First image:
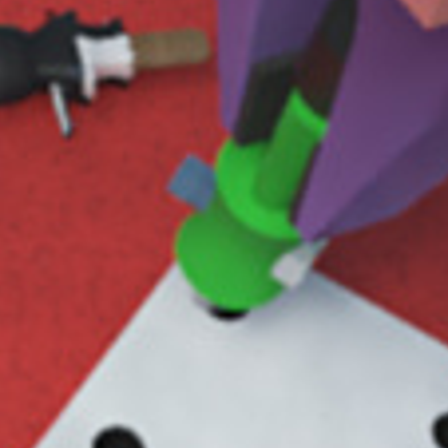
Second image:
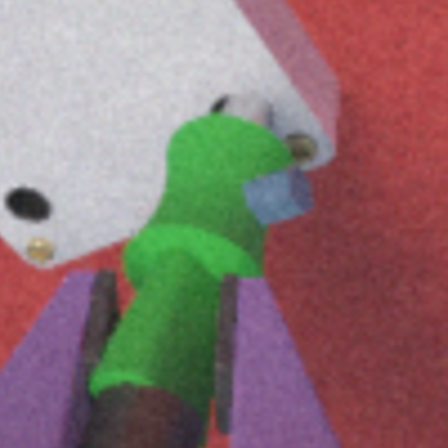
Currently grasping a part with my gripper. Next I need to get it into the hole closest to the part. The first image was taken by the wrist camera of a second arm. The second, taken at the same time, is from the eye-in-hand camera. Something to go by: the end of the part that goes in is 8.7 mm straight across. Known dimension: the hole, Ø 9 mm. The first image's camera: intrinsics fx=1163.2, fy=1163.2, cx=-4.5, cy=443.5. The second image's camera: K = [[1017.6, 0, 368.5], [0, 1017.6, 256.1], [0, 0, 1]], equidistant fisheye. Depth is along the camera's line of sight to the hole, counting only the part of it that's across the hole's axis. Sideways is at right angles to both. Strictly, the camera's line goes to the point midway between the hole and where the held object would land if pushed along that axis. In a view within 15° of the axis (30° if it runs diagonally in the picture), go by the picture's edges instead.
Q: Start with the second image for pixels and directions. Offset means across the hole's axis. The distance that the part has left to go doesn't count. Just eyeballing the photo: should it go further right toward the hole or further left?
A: It should go further left.

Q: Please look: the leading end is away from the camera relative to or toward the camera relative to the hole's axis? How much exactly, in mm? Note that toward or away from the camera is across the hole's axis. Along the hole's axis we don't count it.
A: Toward, 2.6 mm

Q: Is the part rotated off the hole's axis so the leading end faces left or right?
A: Right

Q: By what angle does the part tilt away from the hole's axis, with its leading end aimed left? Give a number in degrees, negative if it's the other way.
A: -6.1

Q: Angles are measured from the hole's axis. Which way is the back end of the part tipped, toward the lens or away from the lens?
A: Away from the lens

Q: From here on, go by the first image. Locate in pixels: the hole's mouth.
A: [225, 299]

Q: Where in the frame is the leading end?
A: [210, 292]

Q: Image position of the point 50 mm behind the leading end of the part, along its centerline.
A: [311, 133]

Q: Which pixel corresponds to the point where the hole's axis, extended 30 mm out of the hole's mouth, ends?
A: [270, 199]

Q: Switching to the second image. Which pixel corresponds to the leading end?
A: [249, 109]

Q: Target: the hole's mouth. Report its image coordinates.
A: [237, 116]

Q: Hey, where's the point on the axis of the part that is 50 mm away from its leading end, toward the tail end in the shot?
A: [170, 345]

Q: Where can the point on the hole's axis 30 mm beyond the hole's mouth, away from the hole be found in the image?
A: [213, 244]

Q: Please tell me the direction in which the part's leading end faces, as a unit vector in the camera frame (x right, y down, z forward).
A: [0.14, -0.74, 0.66]

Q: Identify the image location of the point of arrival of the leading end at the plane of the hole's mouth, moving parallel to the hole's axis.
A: [250, 107]

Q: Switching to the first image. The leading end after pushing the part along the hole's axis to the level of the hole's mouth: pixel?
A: [209, 294]
